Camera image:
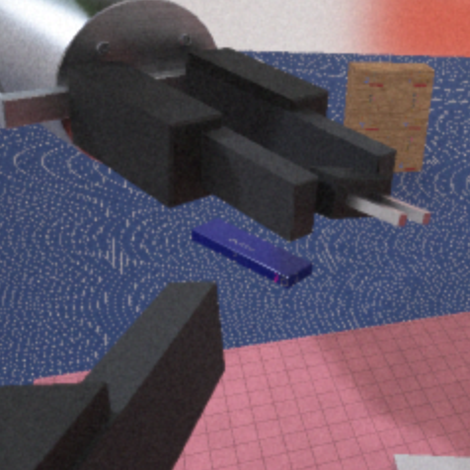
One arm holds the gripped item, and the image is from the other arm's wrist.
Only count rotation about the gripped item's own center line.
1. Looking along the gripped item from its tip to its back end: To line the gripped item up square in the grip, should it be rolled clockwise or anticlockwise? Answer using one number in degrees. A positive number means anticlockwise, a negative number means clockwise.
16
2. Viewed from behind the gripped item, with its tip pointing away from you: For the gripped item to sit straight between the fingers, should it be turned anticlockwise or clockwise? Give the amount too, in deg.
Clockwise, 16°
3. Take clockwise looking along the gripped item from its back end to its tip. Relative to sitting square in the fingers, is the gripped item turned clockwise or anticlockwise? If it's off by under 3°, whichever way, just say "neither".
Anticlockwise
